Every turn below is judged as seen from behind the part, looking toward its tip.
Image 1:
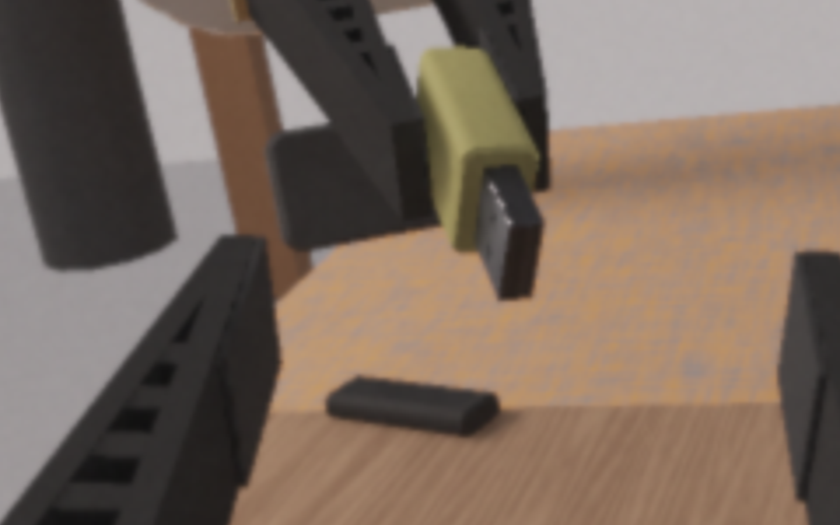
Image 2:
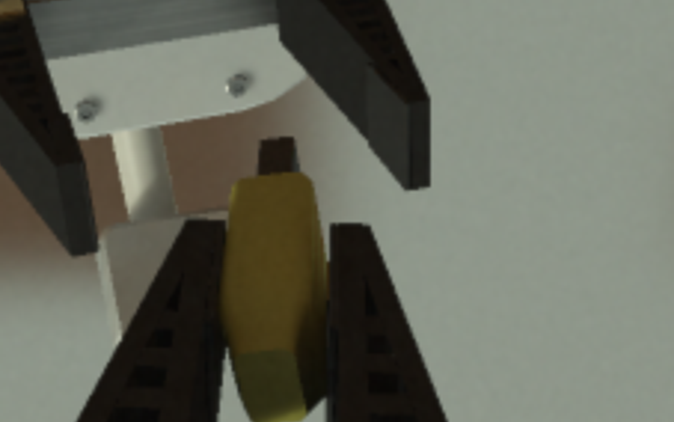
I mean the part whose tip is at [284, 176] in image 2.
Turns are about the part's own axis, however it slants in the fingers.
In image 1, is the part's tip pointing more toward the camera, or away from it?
toward

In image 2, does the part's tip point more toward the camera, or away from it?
away

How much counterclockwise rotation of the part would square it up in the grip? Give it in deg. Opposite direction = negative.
-10.0
